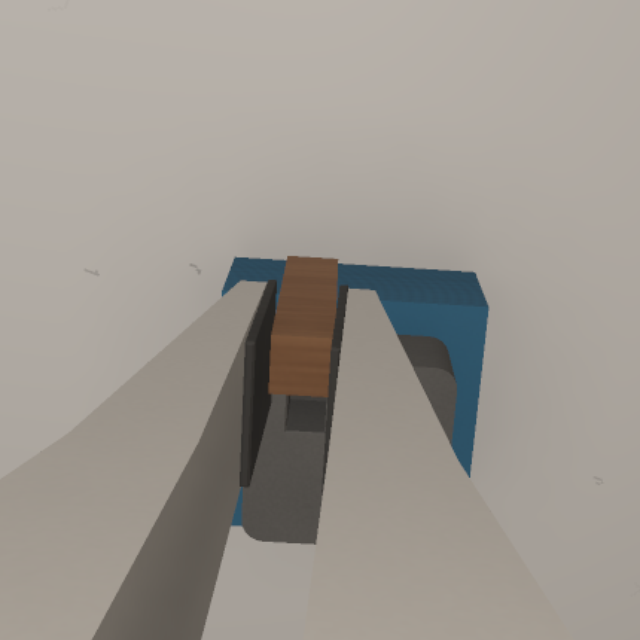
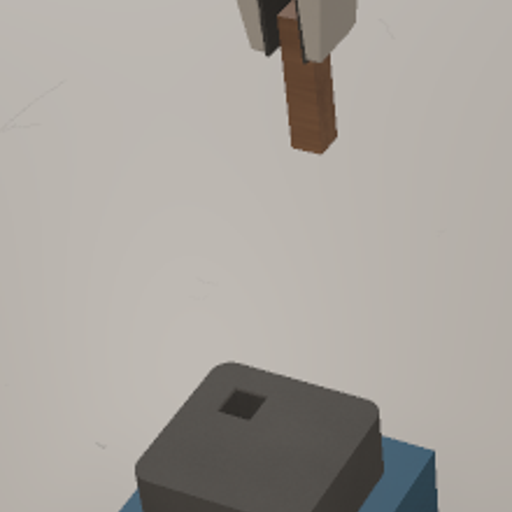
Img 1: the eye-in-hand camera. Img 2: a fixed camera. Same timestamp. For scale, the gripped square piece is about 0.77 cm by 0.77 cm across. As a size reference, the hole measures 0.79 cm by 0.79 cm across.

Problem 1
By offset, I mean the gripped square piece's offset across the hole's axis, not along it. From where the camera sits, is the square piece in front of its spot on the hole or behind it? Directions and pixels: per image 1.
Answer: in front
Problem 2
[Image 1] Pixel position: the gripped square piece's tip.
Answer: [311, 281]
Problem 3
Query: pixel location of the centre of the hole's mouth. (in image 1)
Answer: [306, 414]
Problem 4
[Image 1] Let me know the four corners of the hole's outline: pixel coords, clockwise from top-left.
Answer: [287, 396], [326, 398], [324, 433], [286, 431]
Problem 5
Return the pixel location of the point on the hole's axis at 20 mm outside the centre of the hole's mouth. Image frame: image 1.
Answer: [302, 460]
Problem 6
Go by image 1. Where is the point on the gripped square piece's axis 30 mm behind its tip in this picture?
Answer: [303, 353]
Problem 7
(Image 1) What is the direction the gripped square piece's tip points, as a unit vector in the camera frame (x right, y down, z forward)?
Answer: [-0.01, -0.30, 0.96]
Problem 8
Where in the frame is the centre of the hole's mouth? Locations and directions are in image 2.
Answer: [242, 403]
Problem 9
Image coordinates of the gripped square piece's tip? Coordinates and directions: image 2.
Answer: [314, 142]
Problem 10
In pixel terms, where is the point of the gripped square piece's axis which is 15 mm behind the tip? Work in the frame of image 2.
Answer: [309, 86]
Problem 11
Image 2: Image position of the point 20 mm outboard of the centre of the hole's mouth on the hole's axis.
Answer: [232, 336]
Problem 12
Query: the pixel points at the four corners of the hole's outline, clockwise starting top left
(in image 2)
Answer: [235, 388], [266, 397], [249, 419], [218, 410]
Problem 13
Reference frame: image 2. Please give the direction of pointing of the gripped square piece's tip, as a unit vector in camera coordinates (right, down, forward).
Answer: [0.04, 0.74, 0.67]
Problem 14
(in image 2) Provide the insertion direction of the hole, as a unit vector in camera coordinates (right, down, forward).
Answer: [0.04, 0.74, 0.67]
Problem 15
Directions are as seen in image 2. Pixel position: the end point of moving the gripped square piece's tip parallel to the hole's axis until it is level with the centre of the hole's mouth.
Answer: [329, 293]
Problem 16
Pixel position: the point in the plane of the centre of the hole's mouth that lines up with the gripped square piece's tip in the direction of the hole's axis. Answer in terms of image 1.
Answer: [319, 213]
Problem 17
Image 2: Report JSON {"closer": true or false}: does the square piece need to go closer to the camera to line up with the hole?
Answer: {"closer": true}
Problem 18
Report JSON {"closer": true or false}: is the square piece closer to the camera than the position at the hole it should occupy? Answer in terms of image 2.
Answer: {"closer": false}
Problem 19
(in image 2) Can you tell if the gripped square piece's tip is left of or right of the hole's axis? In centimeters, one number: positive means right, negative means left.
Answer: +2.3
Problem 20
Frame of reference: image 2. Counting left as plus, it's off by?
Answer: -23 mm
